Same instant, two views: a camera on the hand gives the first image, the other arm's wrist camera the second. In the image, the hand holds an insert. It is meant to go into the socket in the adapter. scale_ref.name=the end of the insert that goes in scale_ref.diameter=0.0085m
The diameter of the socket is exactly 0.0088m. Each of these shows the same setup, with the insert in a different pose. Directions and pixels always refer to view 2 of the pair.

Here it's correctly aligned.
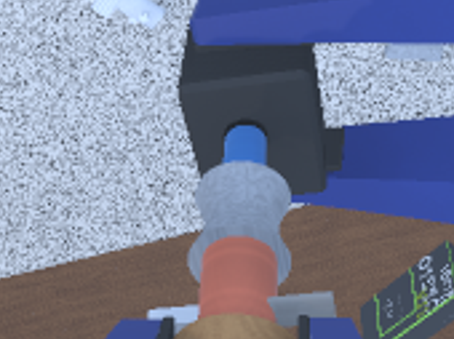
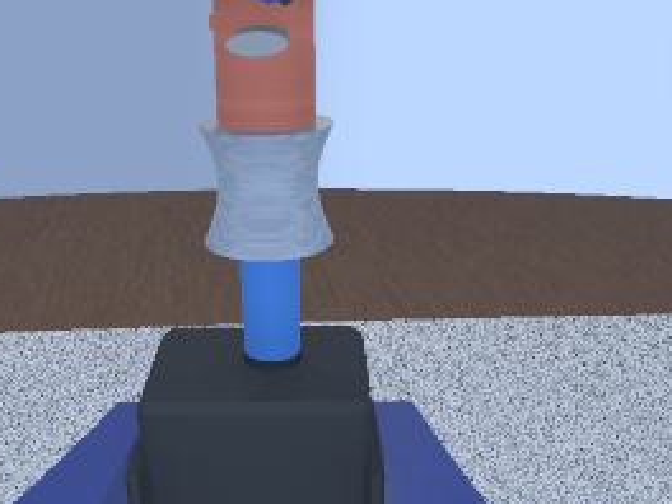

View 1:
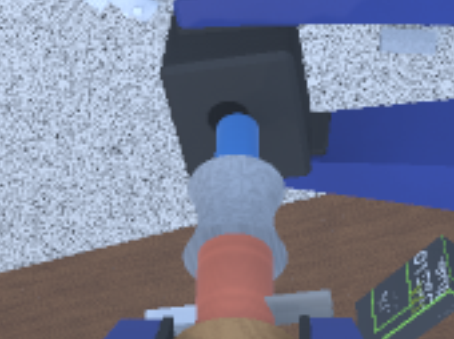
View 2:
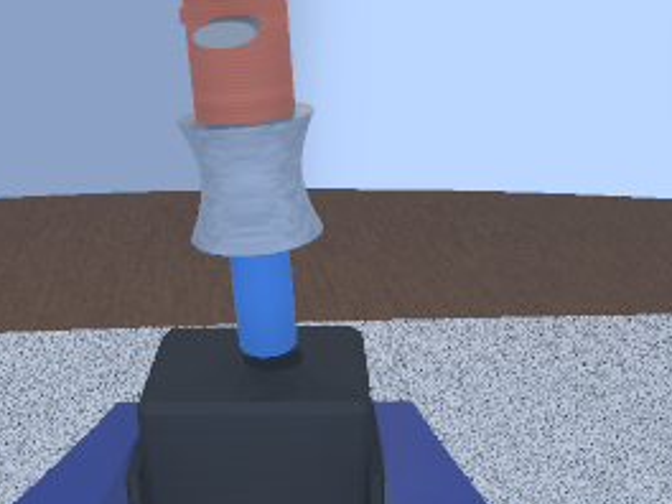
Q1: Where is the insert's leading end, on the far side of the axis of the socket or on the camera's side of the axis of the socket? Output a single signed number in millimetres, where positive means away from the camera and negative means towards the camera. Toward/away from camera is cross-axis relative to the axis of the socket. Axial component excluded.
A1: -1.8
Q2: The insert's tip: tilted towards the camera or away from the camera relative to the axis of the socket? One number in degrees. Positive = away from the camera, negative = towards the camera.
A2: 0.7
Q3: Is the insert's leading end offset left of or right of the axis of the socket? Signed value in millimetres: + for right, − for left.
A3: -0.6
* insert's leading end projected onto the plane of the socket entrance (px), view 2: [269, 361]
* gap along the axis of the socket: 2.9 mm

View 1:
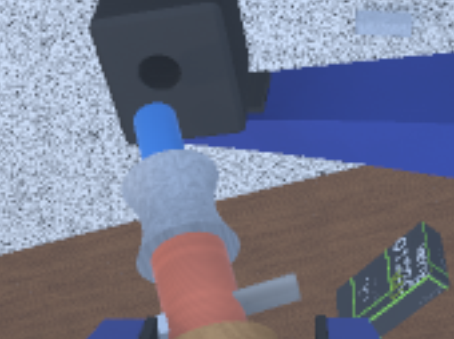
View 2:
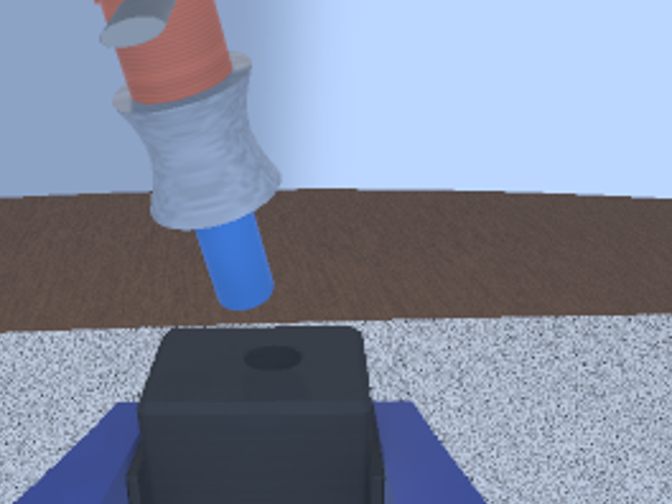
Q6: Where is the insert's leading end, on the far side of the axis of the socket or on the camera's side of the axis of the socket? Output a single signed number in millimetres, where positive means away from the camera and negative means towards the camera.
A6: 1.1
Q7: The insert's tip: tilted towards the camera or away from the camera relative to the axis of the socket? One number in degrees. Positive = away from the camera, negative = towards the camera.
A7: 13.3
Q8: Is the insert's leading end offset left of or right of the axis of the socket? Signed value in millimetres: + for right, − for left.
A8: -3.6
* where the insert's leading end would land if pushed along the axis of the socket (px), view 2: [249, 354]
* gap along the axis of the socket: 10.0 mm

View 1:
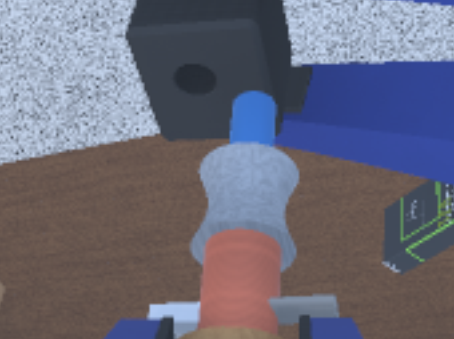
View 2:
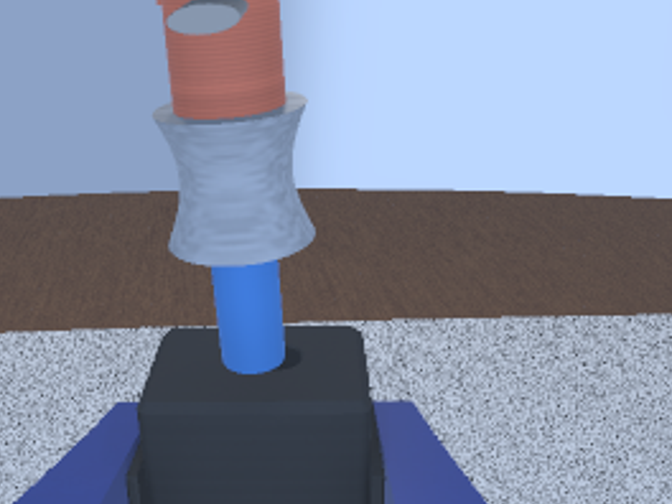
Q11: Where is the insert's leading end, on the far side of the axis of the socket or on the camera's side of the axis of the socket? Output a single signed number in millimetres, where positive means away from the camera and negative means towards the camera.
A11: -12.6
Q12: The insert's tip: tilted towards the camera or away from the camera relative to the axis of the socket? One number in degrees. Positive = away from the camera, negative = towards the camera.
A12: 2.8
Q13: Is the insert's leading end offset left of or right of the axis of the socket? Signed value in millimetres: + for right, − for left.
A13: -2.7
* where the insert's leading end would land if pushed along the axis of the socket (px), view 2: [255, 398]
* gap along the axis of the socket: 6.1 mm

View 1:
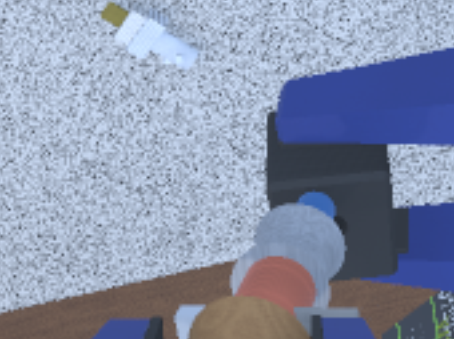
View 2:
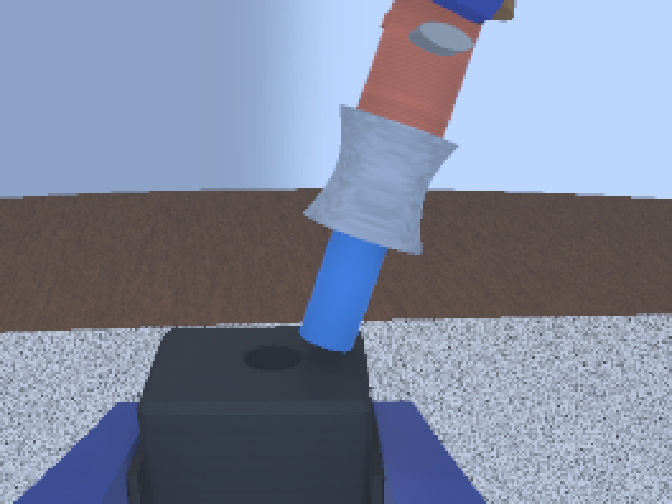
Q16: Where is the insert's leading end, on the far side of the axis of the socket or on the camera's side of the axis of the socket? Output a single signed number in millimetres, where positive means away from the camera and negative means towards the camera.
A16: 1.5
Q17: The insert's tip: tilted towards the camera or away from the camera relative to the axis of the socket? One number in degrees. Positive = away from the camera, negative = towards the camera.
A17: -10.5
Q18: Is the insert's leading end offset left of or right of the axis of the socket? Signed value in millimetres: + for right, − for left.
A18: 7.9
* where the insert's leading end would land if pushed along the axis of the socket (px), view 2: [325, 350]
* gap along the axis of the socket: 1.6 mm
